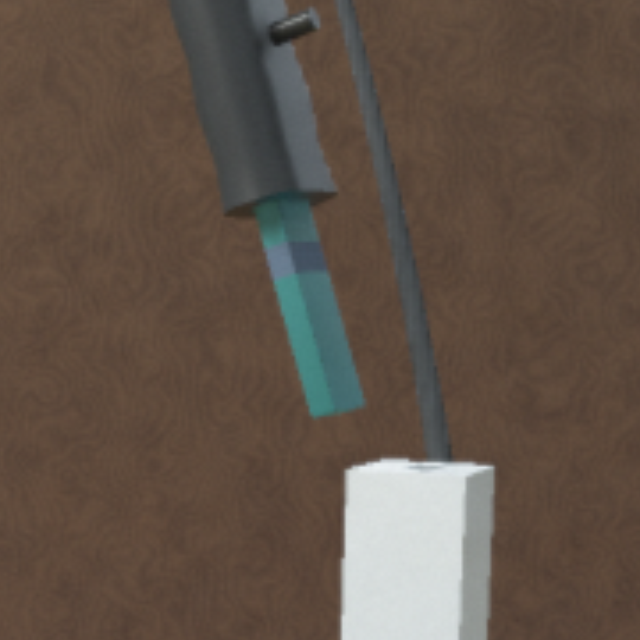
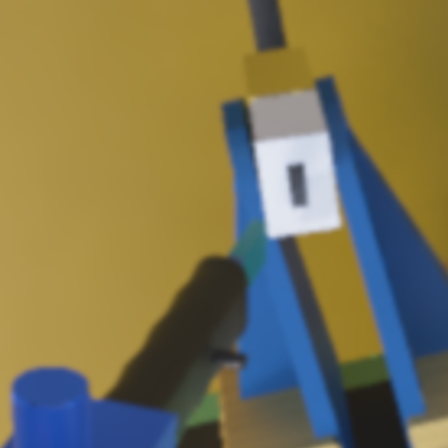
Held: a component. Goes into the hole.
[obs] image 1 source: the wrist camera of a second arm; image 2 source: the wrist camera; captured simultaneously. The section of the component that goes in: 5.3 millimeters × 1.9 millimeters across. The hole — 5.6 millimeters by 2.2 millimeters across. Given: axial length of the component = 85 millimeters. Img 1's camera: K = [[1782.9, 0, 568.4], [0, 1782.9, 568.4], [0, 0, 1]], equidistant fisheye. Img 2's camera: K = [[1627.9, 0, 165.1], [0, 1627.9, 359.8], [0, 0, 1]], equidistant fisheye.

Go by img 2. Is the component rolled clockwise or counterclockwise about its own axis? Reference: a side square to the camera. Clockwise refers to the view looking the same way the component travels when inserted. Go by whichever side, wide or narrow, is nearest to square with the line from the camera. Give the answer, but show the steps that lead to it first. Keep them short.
Across its tip, its midline runs from (252, 238) to (267, 240)
Square to the camera, that would run from (253, 235) to (266, 244)
So it's rolled about 27° counterclockwise
=> counterclockwise
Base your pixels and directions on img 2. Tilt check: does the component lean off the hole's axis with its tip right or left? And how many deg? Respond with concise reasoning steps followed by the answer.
Tip at (259, 239)
30 mm back along its center line: (177, 364)
If it were straight, that would be at (274, 359)
The difference has a component of 97.1 px left
At about 10.07 px/mm, that's 97.1 / 10.07 = 9.6 mm
Its tail end leans asin(9.6 / 30) = 19° that way, so its tip points right
=> right, 19°
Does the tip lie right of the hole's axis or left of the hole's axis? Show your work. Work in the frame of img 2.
Tip at (259, 239), hole at (298, 185)
Gap along the axis ≈ 3.9 mm
Pushed straight in, it lands at (258, 226)
Its miss has a component of 45.8 px left
Scale that way ≈ 8.55 px/mm
Offset = 45.8 / 8.55 = 5.4 mm
=> left
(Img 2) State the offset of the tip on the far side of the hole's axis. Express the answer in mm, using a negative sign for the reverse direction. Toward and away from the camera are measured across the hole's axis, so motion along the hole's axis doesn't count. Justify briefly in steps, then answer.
Img 2: tip at (259, 239), hole at (298, 185)
Img 1: tip at (339, 412), hole at (423, 467)
Let g be the gap along the axis, d the offset away from img 2's camera, and s the offset to the right in img 2
s ≈ -5.4 mm
In img 2 it looks 5.3 mm out along the axis: 0.37 g + 0.93 d + 0.04 s = 5.3
In img 1 it looks 3.7 mm out along the axis: 1.0 g - 0.07 d - 0.01 s = 3.7
Solving: g = 4.0 mm, d = 4.4 mm
=> 4.4
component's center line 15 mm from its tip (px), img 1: (282, 209)
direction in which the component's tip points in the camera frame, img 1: [0.27, 0.96, 0.07]
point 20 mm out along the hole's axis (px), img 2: (311, 254)
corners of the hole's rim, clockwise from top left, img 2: (285, 164), (304, 162), (310, 206), (291, 209)
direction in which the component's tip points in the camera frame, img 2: [0.32, -0.48, 0.82]
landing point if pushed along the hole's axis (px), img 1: (337, 467)
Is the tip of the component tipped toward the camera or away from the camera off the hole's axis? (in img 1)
toward
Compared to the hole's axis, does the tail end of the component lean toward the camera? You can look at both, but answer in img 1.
no
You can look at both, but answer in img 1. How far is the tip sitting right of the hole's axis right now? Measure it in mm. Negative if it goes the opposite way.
-6.2
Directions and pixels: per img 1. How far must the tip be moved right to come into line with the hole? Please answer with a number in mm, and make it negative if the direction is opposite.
6.2
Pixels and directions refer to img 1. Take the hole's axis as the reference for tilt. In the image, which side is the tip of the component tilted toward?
Right
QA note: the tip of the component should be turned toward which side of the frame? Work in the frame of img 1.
Left
